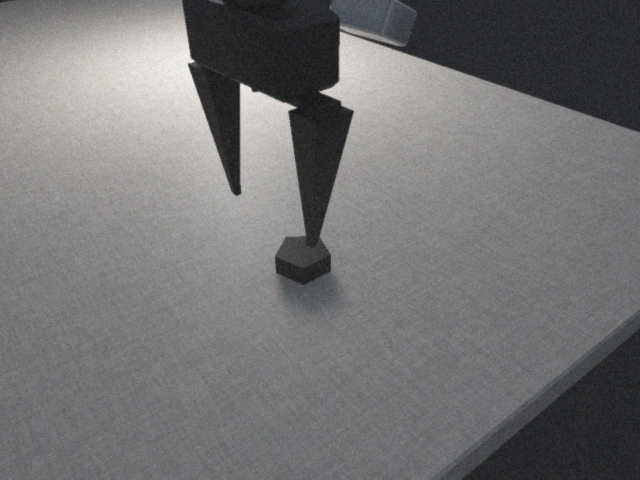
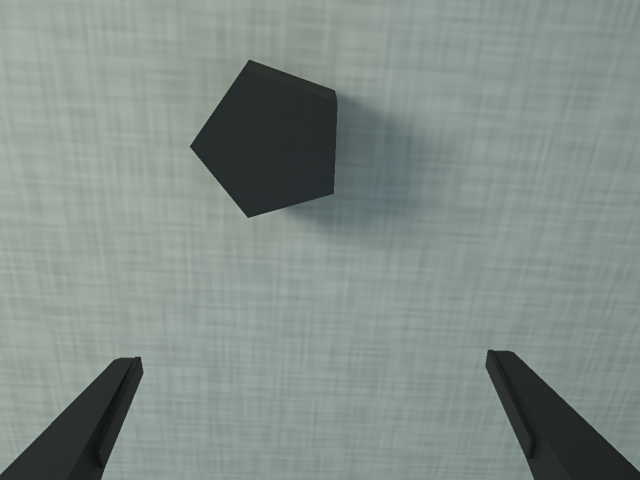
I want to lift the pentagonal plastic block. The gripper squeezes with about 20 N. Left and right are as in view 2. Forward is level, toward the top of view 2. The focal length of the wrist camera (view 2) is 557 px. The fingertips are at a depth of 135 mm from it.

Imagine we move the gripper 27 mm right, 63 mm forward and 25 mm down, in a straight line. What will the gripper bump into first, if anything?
Nothing
